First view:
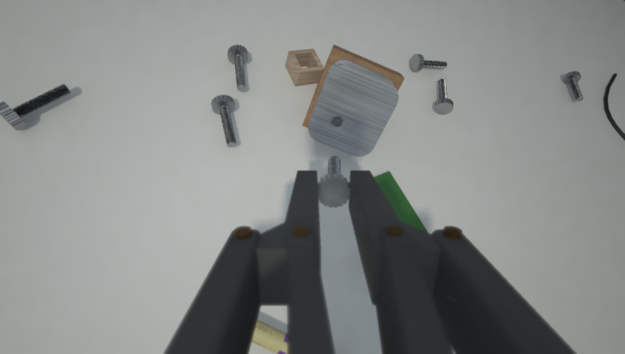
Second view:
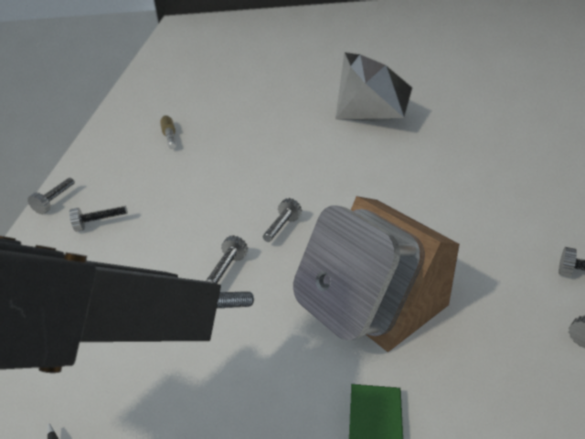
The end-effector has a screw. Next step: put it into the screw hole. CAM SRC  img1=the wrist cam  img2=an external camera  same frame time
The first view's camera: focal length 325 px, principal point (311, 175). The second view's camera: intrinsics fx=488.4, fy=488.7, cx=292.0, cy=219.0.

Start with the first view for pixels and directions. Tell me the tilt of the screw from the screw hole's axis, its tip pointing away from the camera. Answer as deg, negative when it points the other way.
1

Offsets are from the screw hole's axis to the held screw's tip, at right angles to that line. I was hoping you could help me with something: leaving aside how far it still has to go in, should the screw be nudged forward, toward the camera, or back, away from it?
forward

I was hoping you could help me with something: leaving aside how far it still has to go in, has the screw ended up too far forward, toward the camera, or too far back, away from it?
back

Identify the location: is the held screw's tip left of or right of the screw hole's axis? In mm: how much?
Left, 0.5 mm

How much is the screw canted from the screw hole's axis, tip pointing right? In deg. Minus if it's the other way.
0
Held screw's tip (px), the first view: (334, 160)
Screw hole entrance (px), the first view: (337, 122)
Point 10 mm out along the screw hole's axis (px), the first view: (337, 128)
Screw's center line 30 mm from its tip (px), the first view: (333, 190)
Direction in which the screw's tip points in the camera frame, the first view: [0.08, -0.46, 0.89]
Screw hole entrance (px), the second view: (322, 281)
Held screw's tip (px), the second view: (249, 299)
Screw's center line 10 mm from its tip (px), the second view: (228, 299)
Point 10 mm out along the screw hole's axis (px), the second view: (307, 281)
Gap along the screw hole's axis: 40.5 mm
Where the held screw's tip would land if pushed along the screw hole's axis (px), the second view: (320, 295)
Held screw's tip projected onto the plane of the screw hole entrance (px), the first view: (336, 132)
